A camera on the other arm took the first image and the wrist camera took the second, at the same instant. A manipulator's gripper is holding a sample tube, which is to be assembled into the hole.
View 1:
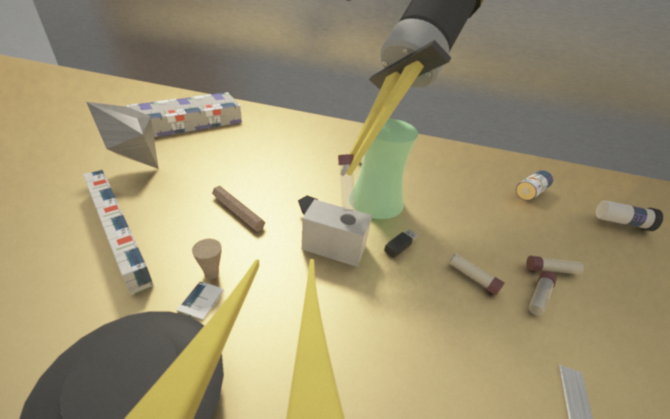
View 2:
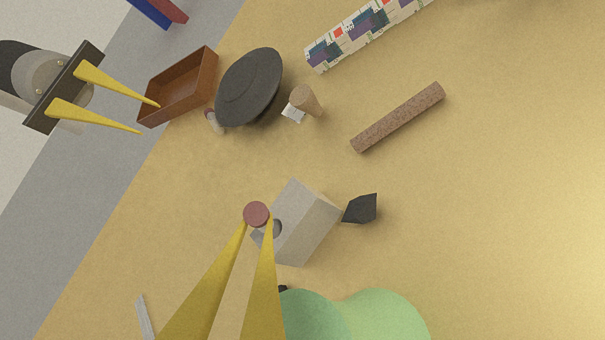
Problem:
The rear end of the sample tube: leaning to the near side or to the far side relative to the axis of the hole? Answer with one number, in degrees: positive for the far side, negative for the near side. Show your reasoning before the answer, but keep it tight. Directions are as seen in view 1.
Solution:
If it were straight, the sample tube would be seen about 52° from end-on
It's seen about 85° from end-on
Its rear end leans 85 - 52 = 33° to the far side, so its tip points to the near side
Answer: 33
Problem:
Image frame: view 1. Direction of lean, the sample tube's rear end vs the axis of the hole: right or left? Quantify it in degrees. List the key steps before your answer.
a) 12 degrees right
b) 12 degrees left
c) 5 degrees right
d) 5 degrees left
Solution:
Tip at (348, 210)
50 mm back along its center line: (345, 155)
If it were straight, that would be at (355, 163)
The difference has a component of 11.6 px left
At about 1.15 px/mm, that's 11.6 / 1.15 = 10.1 mm
Its rear end leans asin(10.1 / 50) = 12° that way, so its tip points right
Answer: b
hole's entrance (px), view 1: (348, 219)
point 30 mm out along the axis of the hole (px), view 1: (352, 193)
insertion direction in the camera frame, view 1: [-0.09, 0.78, 0.62]
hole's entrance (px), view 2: (273, 228)
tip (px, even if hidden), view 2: (266, 224)
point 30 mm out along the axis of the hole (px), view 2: (245, 219)
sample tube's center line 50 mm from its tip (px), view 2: (255, 213)
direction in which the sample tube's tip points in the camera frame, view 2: [0.00, 0.31, 0.95]
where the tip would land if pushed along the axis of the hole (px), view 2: (274, 227)
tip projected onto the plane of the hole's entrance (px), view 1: (347, 218)
